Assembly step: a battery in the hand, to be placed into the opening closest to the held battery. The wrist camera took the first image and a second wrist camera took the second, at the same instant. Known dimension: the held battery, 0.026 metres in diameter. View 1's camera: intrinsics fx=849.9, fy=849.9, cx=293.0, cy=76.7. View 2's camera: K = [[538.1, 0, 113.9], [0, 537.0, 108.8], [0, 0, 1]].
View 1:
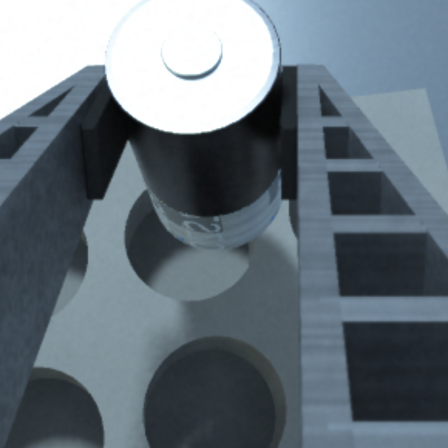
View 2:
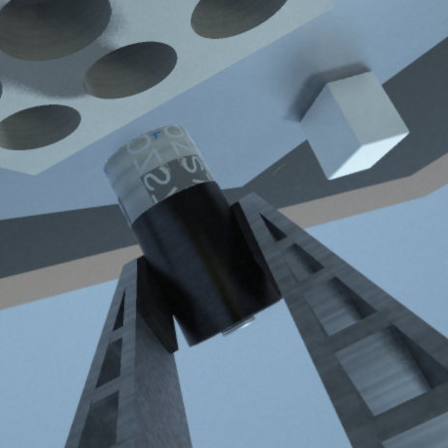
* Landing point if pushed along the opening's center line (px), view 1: [212, 220]
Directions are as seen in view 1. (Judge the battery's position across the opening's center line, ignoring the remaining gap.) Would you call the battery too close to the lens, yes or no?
No
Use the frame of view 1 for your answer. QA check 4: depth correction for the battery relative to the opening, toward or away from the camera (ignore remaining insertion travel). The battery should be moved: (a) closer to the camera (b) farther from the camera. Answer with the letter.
a
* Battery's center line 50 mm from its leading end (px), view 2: [237, 323]
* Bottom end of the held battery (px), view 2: [144, 150]
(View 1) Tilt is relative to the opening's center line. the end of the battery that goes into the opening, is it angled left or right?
right
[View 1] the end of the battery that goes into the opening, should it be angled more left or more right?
left
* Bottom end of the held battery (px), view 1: [218, 187]
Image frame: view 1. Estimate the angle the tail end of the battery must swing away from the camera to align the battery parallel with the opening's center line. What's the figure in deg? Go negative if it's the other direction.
-3.5
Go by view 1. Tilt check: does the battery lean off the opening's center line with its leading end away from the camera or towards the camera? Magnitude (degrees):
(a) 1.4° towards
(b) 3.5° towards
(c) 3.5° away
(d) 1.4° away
b
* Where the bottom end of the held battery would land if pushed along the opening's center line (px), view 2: [120, 83]
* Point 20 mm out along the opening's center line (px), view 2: [152, 131]
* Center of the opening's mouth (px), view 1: [191, 234]
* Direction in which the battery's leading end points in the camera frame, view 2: [-0.43, -0.81, 0.41]
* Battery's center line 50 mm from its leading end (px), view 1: [192, 53]
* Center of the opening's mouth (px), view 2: [130, 72]
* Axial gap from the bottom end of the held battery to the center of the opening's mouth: 23 mm
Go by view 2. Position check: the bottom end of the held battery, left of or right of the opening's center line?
Left
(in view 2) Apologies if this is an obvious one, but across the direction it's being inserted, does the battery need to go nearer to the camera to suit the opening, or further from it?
nearer
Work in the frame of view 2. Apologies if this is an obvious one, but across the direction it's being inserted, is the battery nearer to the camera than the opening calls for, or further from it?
further
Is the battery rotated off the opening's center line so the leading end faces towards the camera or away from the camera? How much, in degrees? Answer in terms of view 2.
Towards, 2.5°
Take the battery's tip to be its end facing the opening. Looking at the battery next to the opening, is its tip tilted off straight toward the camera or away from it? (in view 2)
Its tip is tilted off toward the camera.
